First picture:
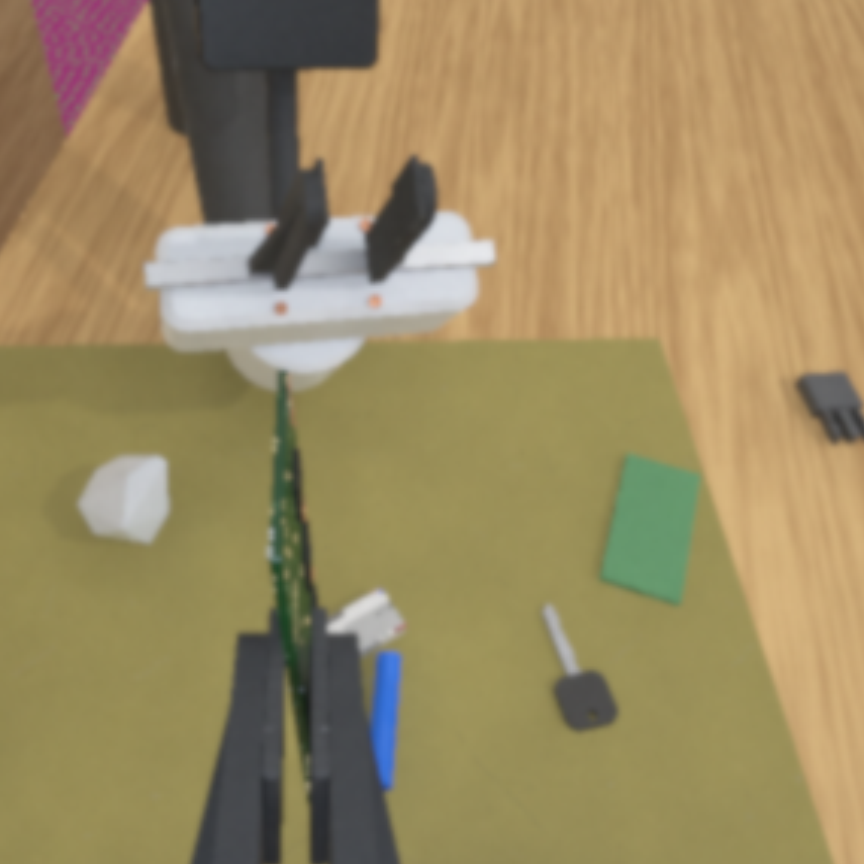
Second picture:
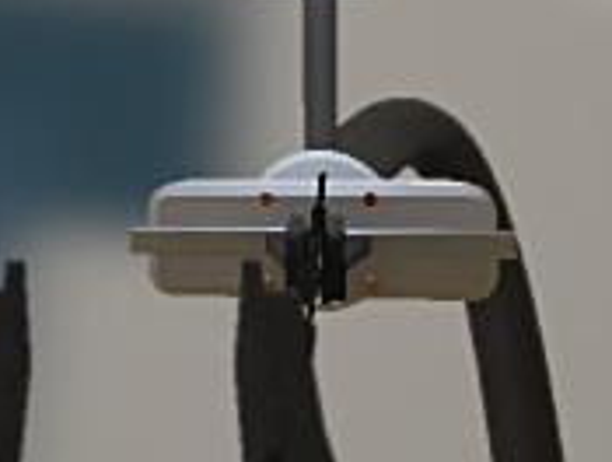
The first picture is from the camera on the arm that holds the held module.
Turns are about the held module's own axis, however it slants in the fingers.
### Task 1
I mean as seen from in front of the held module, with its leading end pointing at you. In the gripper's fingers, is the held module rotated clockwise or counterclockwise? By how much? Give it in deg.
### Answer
6 degrees clockwise
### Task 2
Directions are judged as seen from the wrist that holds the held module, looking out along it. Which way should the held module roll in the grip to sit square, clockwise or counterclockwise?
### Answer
clockwise
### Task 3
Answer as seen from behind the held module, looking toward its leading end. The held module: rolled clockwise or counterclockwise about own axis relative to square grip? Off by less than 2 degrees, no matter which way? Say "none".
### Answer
counterclockwise
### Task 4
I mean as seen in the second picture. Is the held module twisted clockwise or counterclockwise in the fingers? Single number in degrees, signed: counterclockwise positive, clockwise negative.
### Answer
-6
